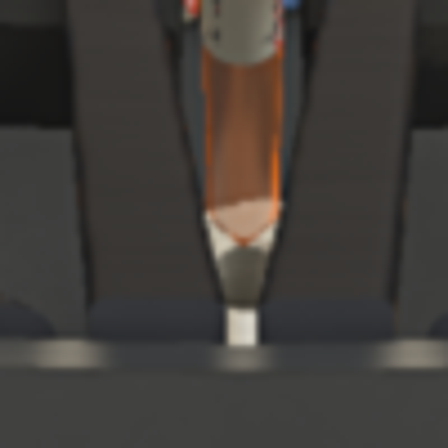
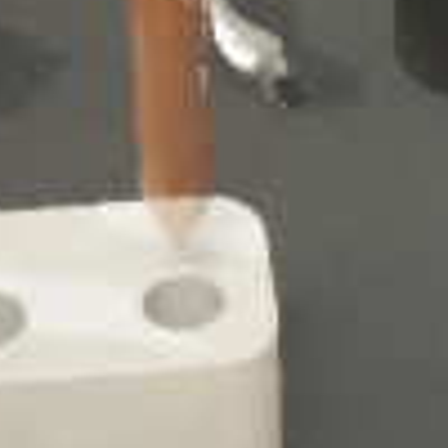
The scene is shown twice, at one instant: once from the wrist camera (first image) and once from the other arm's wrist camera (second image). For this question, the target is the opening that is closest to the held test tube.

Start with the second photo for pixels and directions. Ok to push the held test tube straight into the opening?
Yes. It's lined up and straight, so guide it straight in.
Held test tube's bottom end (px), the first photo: [242, 238]
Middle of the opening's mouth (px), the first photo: [246, 275]
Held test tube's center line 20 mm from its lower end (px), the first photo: [242, 149]
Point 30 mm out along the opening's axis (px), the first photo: [246, 145]
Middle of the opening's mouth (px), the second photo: [182, 297]
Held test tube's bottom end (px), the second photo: [179, 239]
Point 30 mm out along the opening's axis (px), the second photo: [169, 102]
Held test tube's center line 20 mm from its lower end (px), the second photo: [171, 106]
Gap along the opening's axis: 9.1 mm
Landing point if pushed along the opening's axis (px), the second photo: [183, 295]
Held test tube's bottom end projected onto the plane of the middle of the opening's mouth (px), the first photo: [242, 275]
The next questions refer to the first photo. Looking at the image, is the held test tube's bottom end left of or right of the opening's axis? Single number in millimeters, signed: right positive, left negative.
-0.4
